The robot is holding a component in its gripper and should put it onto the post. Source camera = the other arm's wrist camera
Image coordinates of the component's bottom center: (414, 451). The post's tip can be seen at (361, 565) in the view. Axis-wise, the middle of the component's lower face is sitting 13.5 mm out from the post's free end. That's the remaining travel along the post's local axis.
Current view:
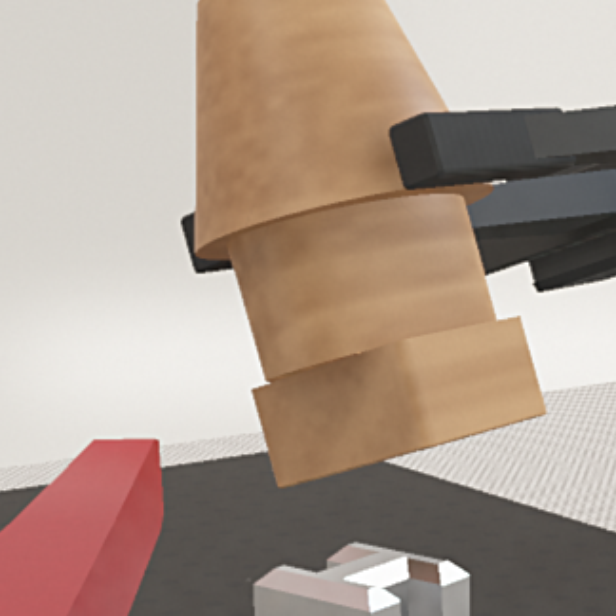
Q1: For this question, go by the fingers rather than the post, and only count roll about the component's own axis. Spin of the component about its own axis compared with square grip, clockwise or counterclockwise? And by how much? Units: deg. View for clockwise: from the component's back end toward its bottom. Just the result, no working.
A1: 0°

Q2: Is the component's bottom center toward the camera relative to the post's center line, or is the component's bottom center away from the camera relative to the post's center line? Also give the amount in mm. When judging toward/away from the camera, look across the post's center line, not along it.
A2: 6.9 mm away

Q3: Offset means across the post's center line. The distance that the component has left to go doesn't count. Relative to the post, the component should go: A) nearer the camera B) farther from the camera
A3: A

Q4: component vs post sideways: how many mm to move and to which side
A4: 7.1 mm, left

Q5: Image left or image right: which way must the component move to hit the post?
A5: Image left

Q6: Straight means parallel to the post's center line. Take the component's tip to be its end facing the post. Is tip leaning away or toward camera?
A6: toward

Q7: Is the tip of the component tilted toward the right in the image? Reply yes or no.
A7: yes

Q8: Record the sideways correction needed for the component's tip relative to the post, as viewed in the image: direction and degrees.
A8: Left, 15°

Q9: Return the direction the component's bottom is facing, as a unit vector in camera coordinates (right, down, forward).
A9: [0.27, 0.96, 0.02]

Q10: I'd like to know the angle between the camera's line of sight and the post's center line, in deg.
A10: 74

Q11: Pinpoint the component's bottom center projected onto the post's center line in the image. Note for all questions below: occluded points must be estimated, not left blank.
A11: (359, 463)

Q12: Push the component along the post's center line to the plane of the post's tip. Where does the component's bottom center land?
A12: (415, 550)

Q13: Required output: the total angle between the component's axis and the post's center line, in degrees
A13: 19
